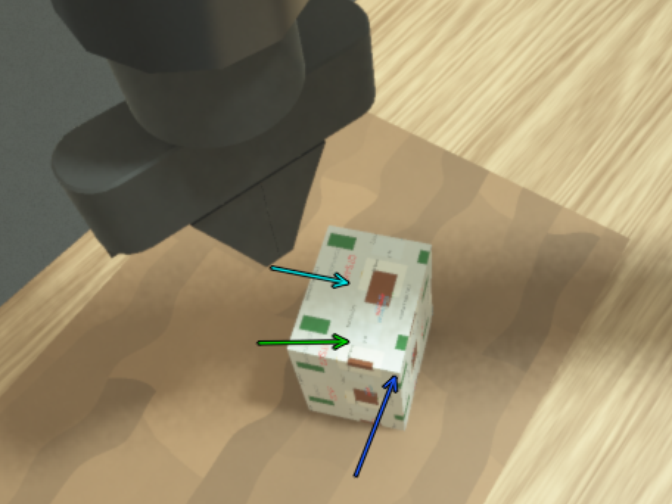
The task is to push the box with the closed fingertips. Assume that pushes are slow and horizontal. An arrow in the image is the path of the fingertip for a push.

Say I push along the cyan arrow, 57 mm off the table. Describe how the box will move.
It slides, and turns clockwise by about 25° (seen from above).
